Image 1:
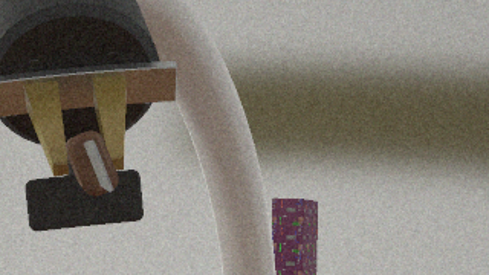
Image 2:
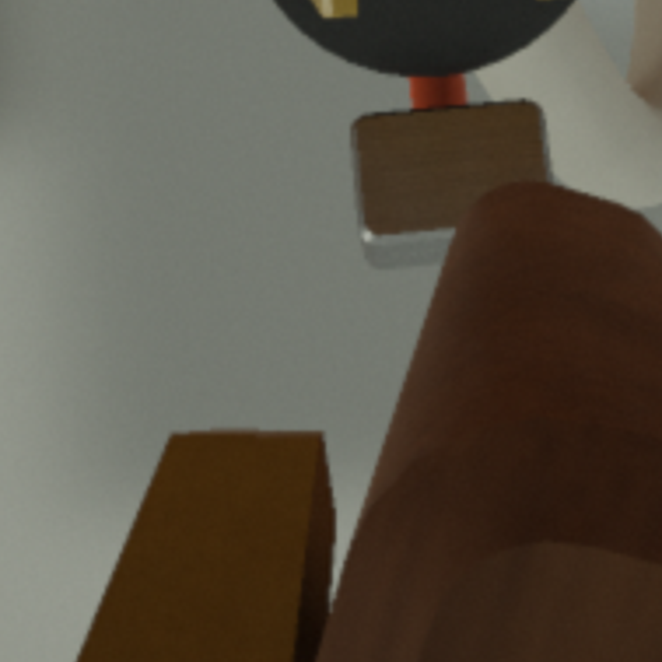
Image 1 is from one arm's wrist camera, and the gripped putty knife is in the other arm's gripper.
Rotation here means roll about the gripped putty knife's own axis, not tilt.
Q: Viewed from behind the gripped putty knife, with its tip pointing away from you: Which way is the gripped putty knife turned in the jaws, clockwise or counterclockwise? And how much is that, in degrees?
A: 16.4° clockwise
